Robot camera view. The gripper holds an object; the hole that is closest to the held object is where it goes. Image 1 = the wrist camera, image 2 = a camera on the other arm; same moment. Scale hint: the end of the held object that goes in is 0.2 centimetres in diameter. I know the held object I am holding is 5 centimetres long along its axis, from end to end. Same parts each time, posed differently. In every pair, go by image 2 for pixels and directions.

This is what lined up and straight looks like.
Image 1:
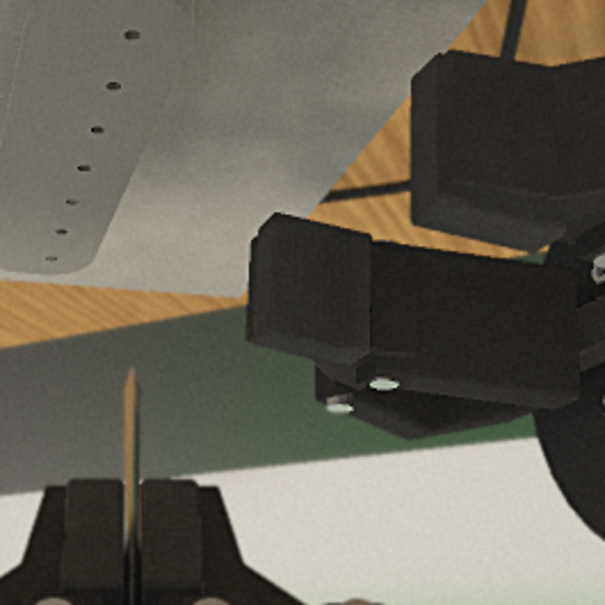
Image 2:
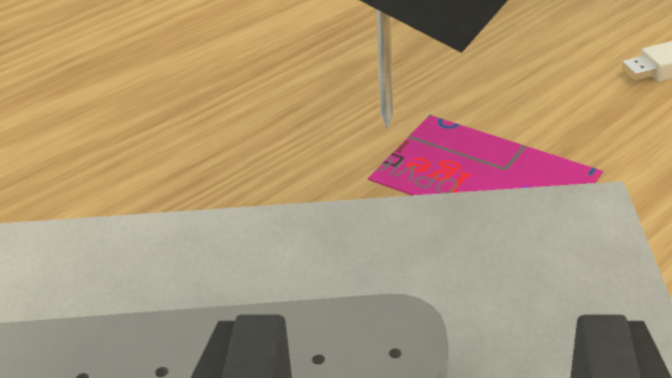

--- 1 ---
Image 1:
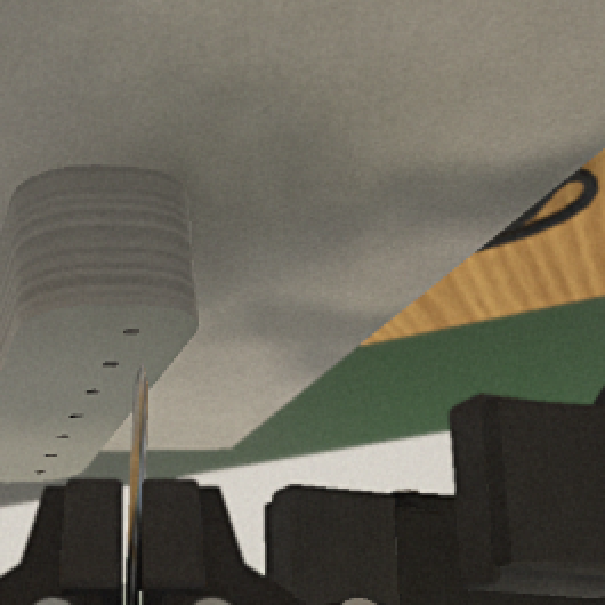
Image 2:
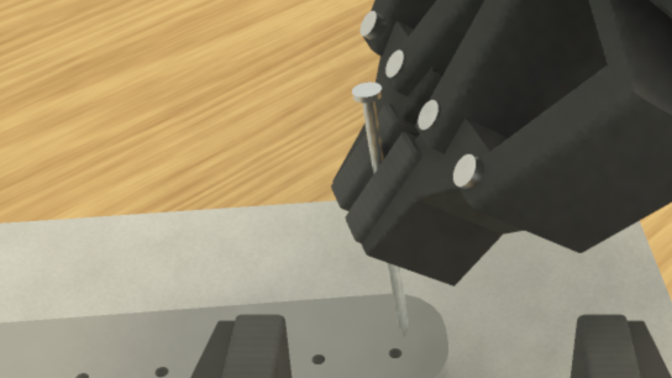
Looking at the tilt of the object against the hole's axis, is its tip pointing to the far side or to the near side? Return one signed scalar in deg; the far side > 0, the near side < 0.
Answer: -5
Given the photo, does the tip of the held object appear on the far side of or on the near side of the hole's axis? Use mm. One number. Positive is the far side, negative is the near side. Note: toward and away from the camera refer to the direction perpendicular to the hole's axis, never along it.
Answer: -0.5
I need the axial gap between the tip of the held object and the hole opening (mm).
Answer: 5.0 mm

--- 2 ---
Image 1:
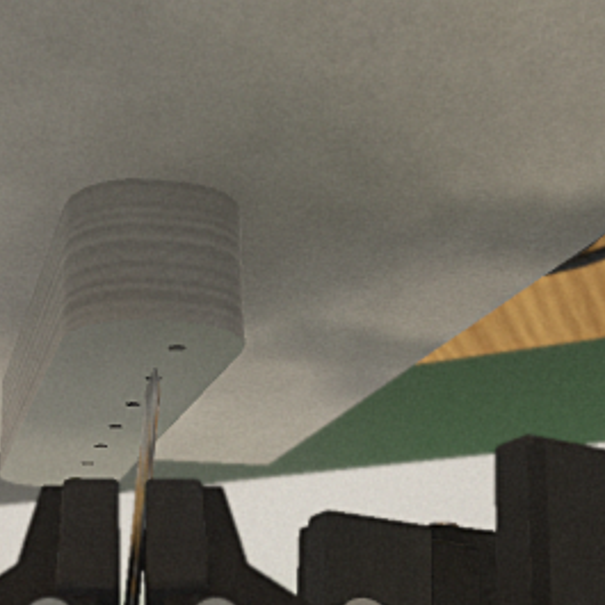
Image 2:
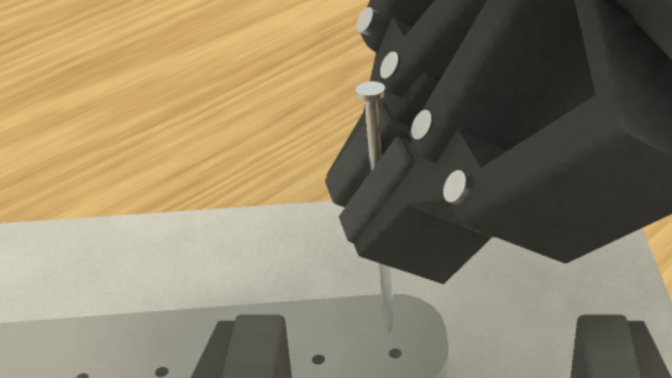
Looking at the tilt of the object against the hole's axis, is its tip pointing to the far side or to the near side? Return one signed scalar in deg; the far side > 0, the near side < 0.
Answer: -6
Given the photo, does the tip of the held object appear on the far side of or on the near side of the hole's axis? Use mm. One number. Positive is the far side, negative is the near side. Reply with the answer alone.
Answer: 2.7
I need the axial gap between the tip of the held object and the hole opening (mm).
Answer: 2.6 mm

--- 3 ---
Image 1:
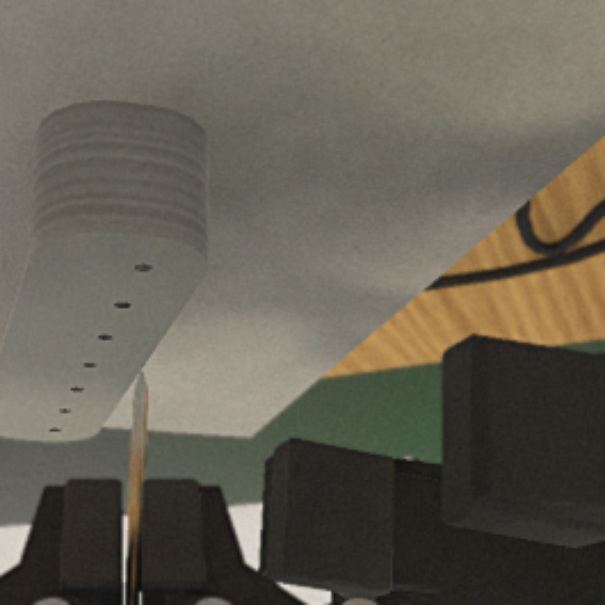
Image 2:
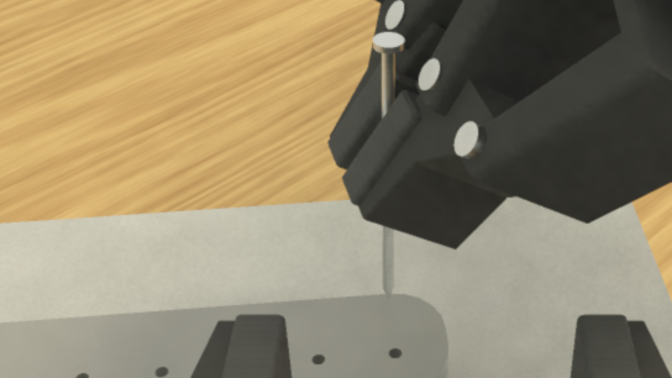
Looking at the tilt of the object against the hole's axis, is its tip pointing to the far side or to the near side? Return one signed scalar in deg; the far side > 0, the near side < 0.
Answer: -2
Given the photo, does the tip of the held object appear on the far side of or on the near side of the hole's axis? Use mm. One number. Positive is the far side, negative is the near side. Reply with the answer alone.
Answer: -0.3
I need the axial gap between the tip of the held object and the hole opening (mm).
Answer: 14.4 mm
